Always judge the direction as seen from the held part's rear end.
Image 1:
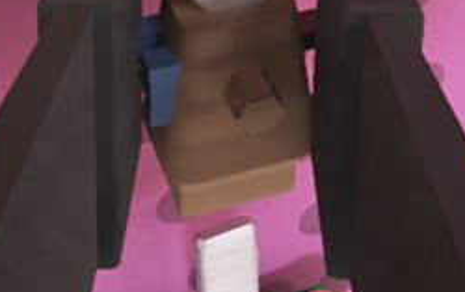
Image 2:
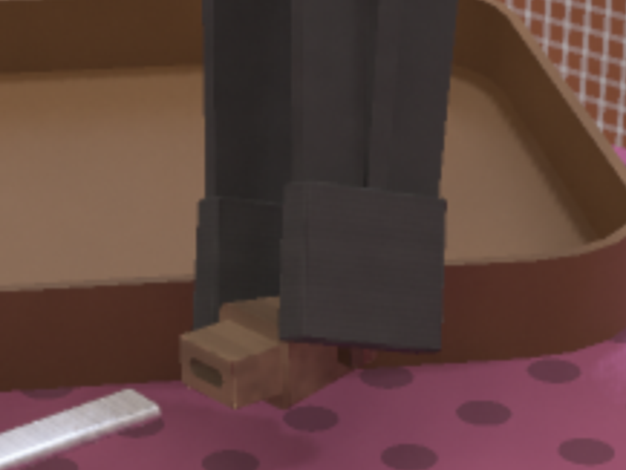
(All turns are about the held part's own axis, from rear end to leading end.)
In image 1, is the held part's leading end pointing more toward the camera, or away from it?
away

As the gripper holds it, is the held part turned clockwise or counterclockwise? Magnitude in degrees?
counterclockwise, 20 degrees

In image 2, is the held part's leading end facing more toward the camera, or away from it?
toward
